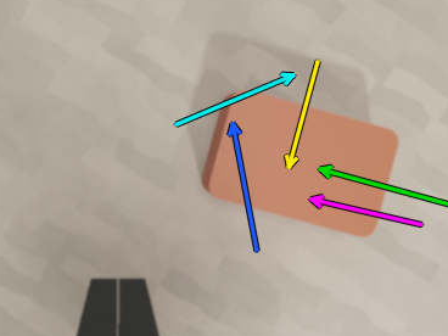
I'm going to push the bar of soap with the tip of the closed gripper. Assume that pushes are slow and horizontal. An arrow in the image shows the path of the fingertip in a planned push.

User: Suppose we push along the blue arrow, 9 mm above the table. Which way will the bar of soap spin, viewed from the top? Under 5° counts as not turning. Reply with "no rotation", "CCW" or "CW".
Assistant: CW
